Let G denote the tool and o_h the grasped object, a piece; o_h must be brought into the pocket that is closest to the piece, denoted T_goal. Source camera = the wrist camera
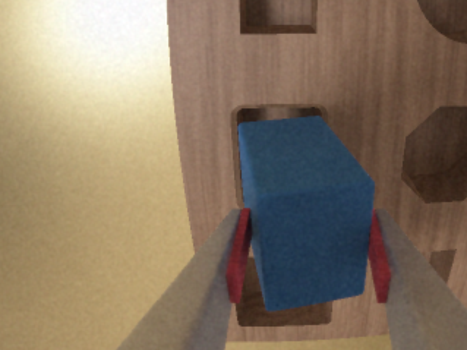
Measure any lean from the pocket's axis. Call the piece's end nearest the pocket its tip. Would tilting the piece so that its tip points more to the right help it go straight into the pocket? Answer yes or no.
yes
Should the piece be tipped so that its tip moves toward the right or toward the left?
Its tip should move toward the right.
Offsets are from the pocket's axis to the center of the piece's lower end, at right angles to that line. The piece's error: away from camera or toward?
Toward the camera.
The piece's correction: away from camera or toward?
Away from the camera.
